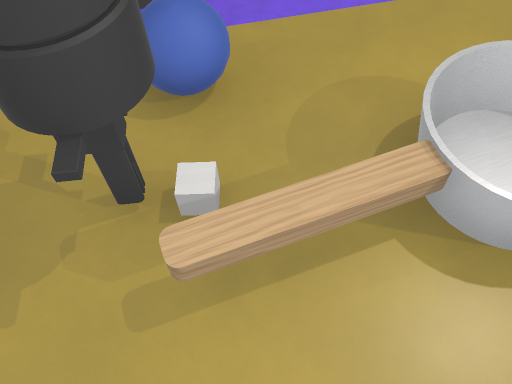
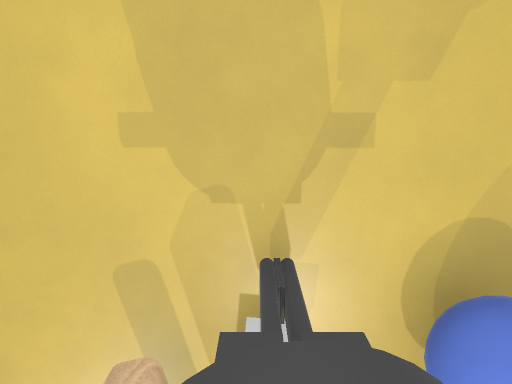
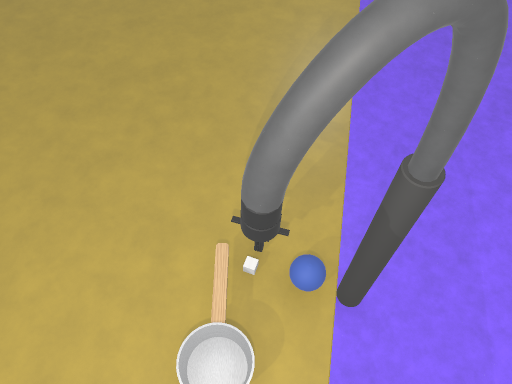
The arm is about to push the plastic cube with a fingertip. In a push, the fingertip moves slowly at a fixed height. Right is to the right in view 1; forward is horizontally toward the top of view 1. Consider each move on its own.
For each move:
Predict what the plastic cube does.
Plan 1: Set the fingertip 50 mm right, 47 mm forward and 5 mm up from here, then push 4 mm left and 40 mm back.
It slides, and turns clockwise by about 15° (seen from above).
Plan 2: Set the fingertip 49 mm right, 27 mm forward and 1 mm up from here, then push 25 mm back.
It slides, and turns clockwise by about 40° (seen from above).
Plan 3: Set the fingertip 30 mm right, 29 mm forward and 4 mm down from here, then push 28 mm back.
It slides, and turns counterclockwise by about 30° (seen from above).
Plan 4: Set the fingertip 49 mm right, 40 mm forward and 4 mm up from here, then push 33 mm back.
It slides, and turns clockwise by about 25° (seen from above).
